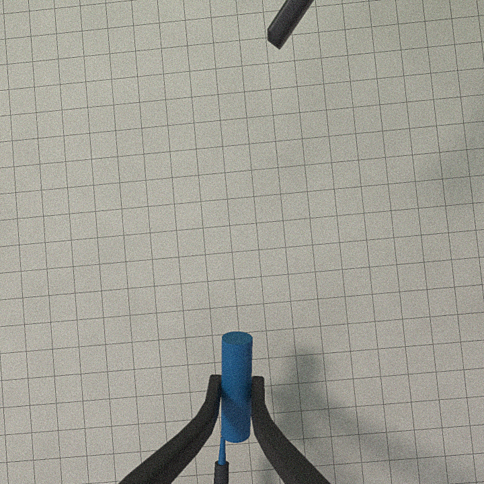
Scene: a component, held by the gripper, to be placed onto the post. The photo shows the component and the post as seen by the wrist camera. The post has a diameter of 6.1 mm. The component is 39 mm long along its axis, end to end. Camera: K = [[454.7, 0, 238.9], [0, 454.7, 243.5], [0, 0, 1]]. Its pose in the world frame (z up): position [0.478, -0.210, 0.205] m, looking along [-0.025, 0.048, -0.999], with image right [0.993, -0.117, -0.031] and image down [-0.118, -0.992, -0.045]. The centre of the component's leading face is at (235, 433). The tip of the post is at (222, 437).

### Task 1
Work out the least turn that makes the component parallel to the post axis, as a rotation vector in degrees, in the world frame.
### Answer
[-16, 3, -1]
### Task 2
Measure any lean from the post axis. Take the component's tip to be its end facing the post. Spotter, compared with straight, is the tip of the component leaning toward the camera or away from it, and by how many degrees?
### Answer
Away from the camera, 16°
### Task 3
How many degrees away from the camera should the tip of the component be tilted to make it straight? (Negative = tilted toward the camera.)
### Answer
-16°
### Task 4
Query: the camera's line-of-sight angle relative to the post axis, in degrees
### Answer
69
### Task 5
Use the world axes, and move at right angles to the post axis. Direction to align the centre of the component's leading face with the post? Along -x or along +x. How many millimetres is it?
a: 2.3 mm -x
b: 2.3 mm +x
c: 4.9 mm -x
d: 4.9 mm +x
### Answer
c
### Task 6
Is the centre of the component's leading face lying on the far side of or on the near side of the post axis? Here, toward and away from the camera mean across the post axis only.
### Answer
near side
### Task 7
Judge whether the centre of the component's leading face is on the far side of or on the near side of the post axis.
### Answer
near side
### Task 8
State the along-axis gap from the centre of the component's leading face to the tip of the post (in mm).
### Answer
3.0
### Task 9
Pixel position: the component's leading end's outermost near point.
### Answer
(235, 443)
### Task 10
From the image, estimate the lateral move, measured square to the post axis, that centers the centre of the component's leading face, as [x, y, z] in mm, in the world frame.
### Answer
[-4.9, 0.8, -3.8]
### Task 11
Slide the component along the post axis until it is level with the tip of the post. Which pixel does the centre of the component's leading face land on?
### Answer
(235, 441)
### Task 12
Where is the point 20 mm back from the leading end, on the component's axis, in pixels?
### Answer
(236, 386)
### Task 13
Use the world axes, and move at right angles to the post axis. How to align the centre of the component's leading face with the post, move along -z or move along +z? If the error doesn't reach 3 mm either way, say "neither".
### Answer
-z
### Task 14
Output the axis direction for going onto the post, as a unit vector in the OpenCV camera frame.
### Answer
[-0.04, 1.00, -0.04]
